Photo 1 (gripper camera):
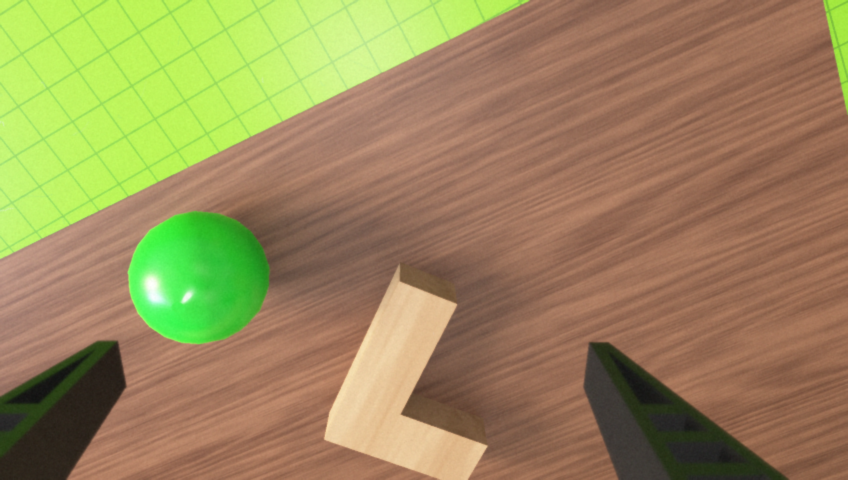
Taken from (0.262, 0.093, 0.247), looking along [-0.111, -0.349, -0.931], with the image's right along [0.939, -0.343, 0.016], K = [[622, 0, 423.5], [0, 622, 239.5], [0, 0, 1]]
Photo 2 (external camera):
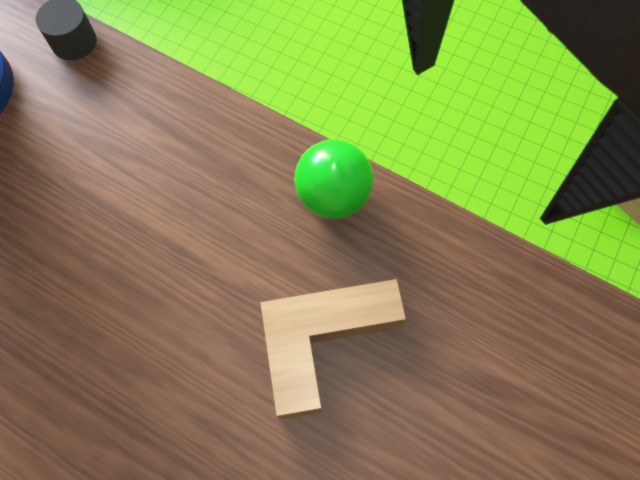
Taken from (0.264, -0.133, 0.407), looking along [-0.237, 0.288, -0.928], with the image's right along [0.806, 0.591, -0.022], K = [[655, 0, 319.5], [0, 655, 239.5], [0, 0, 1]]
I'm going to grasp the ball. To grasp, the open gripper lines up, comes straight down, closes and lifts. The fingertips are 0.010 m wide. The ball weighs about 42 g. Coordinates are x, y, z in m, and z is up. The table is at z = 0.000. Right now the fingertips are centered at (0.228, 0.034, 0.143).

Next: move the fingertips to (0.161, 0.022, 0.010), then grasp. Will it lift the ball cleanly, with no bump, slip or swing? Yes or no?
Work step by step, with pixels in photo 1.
Open fingertips: (134, 257) and (353, 259)
Their height above the table: 0.010 m
Way in: clear.
The fingers overlap it by 0.042 m from their tips.
Width at the pads: 0.050 m
Once gripped, the pads press on it head-on.
Weight: about 42 g
Center of mass: (201, 277), 0.001 m horizontally from the middle of where it's gripped
The pads can hold that.
Answer: Yes
